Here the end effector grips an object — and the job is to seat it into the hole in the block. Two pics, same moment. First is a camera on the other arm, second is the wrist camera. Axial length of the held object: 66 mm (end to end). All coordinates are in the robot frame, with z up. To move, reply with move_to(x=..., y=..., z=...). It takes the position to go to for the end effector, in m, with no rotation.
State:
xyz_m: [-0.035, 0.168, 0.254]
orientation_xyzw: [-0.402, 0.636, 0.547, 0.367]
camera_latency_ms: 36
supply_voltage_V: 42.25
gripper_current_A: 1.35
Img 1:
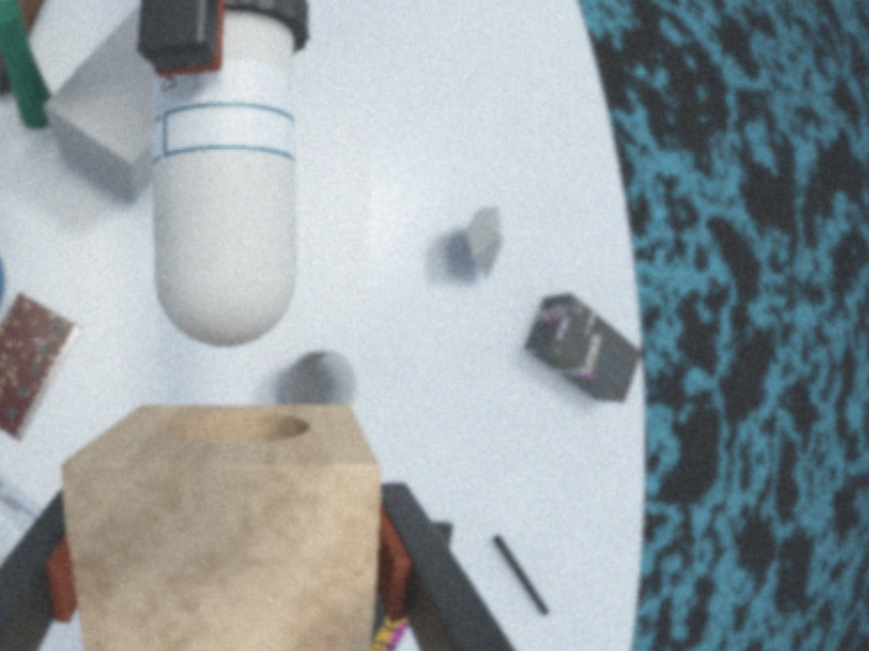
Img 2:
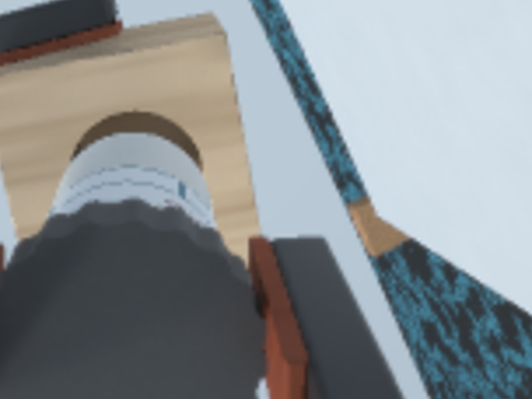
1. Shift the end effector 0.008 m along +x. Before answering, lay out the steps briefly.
Now at [-0.035, 0.168, 0.254]
Move by [0.008, 0.000, 0.000]
x: -0.035 + 0.008 = -0.027
y: 0.168 + 0.000 = 0.168
z: 0.254 + 0.000 = 0.254
So: move_to(x=-0.027, y=0.168, z=0.254)
